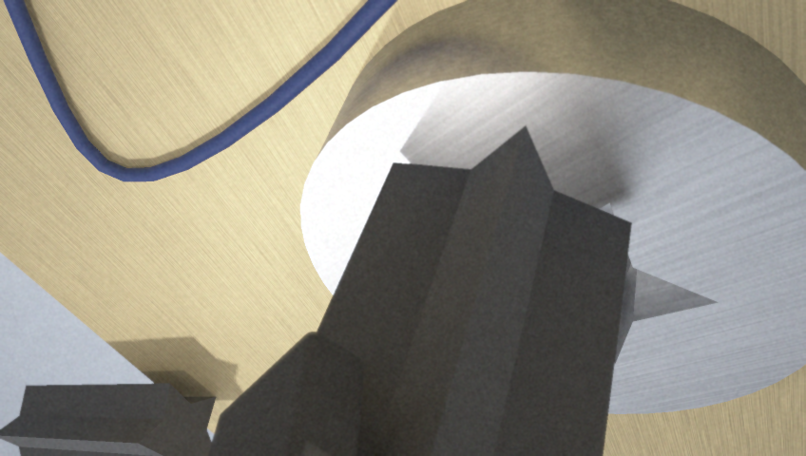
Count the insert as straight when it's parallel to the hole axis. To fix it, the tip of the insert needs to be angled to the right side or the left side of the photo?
It needs to be angled to the left side.
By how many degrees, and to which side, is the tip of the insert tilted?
2° to the right
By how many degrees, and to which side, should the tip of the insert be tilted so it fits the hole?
2° to the left
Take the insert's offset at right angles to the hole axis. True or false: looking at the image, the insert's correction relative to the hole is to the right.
True
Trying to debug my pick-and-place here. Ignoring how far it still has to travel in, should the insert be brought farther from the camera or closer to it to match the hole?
Farther
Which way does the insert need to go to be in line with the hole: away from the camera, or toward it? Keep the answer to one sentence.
It needs to go away from the camera.
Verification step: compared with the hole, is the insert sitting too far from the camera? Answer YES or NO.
NO
